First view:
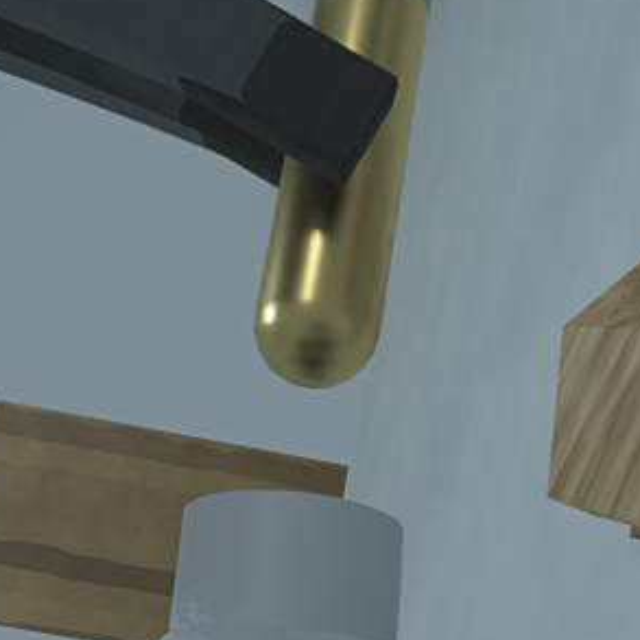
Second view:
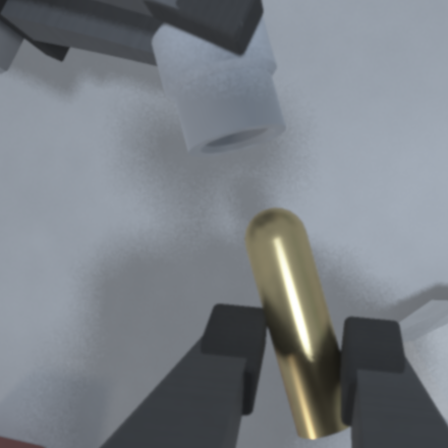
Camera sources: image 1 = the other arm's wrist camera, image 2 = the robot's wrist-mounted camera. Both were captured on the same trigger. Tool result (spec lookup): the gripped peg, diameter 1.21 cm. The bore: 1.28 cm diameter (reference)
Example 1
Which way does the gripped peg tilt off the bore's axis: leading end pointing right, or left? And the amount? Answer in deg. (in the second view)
0°
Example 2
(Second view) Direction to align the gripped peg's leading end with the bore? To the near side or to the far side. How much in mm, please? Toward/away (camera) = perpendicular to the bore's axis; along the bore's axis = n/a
far side, 0.1 mm
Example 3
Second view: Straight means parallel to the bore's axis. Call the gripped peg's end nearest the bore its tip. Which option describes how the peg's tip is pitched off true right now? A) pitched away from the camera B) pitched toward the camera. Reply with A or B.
B
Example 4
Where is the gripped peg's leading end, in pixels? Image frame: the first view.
[307, 382]
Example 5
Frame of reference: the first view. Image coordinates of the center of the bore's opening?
[293, 523]
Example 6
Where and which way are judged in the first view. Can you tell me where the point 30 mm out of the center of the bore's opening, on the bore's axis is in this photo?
[322, 224]
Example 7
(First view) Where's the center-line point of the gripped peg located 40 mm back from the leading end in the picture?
[367, 32]
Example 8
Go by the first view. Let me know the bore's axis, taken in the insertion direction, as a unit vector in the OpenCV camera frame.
[-0.09, 0.93, -0.36]
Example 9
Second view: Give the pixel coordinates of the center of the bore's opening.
[238, 141]
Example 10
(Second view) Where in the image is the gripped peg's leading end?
[267, 208]
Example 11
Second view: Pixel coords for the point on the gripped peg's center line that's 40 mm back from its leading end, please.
[324, 411]
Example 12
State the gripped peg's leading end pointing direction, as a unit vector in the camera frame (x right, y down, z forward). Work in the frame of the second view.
[-0.27, -0.96, 0.03]
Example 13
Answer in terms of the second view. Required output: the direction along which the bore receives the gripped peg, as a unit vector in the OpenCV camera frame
[-0.27, -0.96, 0.11]
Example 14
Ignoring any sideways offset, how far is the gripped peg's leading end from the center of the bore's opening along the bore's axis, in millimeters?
14.3 mm
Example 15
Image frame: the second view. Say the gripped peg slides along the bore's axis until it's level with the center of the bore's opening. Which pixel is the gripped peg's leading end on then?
[248, 138]
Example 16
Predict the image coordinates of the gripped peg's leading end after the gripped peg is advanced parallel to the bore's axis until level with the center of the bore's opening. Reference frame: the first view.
[293, 530]
